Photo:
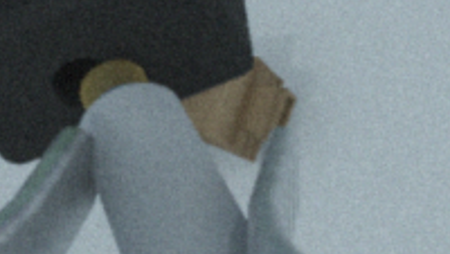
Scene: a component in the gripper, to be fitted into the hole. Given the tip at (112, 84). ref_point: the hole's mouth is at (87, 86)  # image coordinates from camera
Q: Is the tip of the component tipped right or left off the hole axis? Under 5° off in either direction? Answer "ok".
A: left
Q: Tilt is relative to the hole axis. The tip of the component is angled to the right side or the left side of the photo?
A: It is angled to the left side.
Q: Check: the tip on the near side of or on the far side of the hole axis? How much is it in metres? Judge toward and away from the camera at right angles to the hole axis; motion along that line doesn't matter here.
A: near side, 0.002 m
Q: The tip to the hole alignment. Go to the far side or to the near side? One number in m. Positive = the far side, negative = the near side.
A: +0.002
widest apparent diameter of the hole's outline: 71 px
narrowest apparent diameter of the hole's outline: 52 px
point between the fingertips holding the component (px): (185, 160)
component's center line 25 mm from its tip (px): (176, 222)
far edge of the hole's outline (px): (87, 112)
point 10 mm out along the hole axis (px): (86, 140)
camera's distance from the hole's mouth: 14.5 cm
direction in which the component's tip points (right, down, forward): [-0.47, -0.56, 0.68]
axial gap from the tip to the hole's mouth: 0.002 m
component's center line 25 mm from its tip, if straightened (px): (112, 235)
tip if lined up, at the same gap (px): (87, 98)
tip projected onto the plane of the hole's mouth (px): (112, 73)
